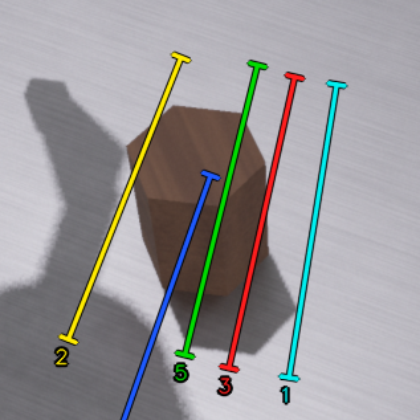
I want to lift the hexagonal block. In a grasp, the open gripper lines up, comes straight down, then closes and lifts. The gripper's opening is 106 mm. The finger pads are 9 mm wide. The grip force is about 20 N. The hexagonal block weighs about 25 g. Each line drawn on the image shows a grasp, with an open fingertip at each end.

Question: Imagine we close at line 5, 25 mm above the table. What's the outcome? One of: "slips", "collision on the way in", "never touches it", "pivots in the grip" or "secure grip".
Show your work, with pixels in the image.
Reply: Open fingertips: (184, 354) and (257, 65)
Way in: clear.
The fingers overlap it by 18 mm from their tips.
Width at the pads: 33 mm
Once gripped, the pads press on it head-on.
Weight: about 25 g
Center of mass: (200, 202), 7 mm horizontally from the middle of where it's gripped
The pads can hold that.
Answer: secure grip
